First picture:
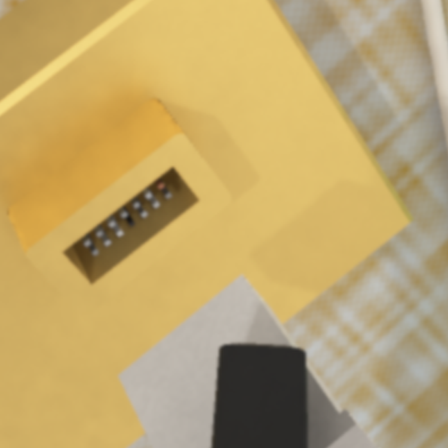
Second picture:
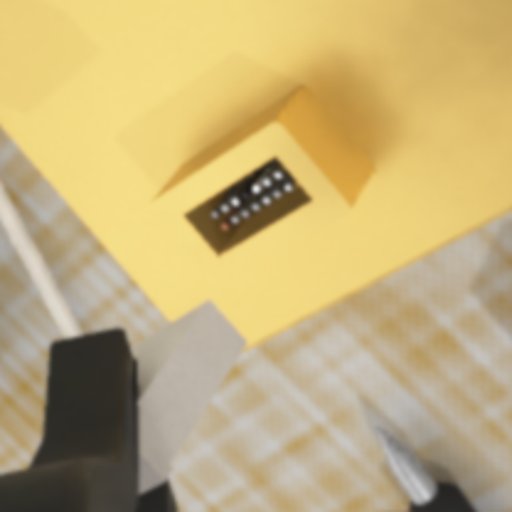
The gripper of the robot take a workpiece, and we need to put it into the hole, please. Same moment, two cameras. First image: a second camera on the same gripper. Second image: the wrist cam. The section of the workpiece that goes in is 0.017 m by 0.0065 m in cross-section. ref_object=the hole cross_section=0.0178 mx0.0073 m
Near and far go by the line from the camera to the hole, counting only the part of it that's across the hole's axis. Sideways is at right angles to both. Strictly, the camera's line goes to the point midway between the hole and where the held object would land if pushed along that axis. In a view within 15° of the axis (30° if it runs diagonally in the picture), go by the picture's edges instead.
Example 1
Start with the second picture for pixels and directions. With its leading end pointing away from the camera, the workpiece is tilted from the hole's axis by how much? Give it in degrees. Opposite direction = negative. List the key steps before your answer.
If it were straight, the workpiece would be seen about 46° from end-on
It's seen about 46° from end-on
Its tail end leans 46 - 46 = 0°
Answer: 0
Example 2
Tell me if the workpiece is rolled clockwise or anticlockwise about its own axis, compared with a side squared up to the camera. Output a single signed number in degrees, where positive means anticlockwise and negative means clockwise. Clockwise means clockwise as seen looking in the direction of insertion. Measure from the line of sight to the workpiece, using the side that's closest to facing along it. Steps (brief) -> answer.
Across its leading end, its midline runs from (162, 326) to (200, 368)
Square to the camera, that would run from (158, 330) to (205, 364)
So it's rolled about 18° clockwise
Answer: -18
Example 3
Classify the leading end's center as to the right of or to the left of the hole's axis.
right
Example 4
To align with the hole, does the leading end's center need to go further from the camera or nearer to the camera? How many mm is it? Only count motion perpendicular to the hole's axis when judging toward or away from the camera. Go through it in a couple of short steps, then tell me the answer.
The second picture: leading end at (181, 347), hole at (246, 207)
The first picture: leading end at (194, 338), hole at (132, 225)
Let g be the gap along the axis, d the offset away from the second picture's camera, and s the offset to the right in the second picture
s ≈ 3.3 mm
In the second picture it looks 17.2 mm out along the axis: 0.65 g + 0.76 d - 0.01 s = 17.2
In the first picture it looks 13.8 mm out along the axis: 0.64 g - 0.33 d - 0.69 s = 13.8
Solving: g = 25.5 mm, d = 0.8 mm
Answer: nearer, 0.8 mm
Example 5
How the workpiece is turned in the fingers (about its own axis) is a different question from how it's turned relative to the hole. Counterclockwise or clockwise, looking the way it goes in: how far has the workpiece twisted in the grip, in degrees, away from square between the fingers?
counterclockwise, 32 degrees
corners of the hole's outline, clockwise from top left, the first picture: (62, 252), (173, 166), (200, 200), (91, 284)
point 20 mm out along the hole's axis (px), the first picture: (190, 324)
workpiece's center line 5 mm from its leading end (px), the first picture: (212, 369)
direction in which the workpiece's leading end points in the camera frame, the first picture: [-0.36, -0.37, 0.86]
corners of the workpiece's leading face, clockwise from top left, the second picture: (118, 354), (210, 297), (249, 340), (154, 394)
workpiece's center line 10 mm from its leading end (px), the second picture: (144, 401)
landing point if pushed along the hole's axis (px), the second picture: (264, 228)
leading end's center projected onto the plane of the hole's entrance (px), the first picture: (118, 210)
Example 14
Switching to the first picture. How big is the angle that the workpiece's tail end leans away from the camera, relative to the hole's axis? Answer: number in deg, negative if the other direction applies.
0
